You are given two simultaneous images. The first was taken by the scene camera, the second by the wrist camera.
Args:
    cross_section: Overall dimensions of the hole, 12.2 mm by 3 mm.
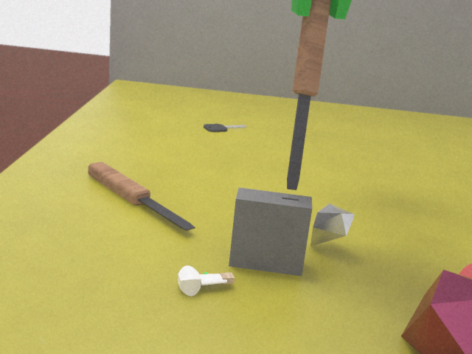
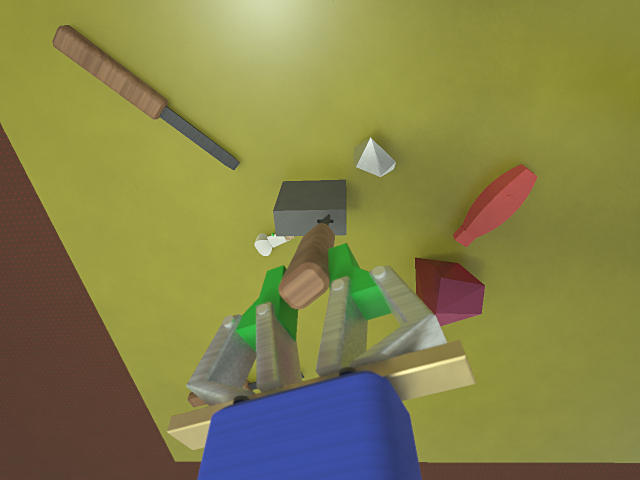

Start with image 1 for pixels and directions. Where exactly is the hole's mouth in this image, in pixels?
[290, 199]
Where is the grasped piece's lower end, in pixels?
[291, 189]
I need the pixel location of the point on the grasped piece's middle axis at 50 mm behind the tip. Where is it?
[301, 121]
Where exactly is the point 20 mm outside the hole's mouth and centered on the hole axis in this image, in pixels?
[293, 173]
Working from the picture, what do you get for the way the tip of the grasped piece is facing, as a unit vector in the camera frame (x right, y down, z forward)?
[-0.14, 0.99, 0.02]
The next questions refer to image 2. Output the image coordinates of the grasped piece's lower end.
[324, 218]
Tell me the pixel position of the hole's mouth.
[325, 221]
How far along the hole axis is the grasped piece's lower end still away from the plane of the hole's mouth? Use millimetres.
5.1 mm
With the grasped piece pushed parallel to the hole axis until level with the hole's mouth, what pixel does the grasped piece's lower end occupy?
[325, 214]
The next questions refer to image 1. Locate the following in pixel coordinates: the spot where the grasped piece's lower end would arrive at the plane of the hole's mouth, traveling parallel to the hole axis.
[290, 196]
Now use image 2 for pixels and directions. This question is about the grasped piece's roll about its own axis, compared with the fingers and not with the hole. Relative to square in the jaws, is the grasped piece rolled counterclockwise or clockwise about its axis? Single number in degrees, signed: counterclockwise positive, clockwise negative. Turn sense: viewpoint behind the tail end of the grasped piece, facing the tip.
18
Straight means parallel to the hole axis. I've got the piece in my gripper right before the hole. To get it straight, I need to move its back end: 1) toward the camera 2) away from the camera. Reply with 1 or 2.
2
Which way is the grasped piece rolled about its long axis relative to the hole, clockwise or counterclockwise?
Counterclockwise
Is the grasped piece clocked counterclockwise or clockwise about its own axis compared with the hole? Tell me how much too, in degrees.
Counterclockwise, 38°
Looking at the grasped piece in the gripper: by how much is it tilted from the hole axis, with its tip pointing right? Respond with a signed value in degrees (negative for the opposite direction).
2
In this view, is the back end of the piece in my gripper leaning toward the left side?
Yes
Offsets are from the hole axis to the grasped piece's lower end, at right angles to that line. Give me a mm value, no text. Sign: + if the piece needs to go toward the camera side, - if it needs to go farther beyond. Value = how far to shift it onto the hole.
-5.6
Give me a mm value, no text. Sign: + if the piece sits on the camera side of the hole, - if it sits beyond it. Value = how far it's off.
5.6
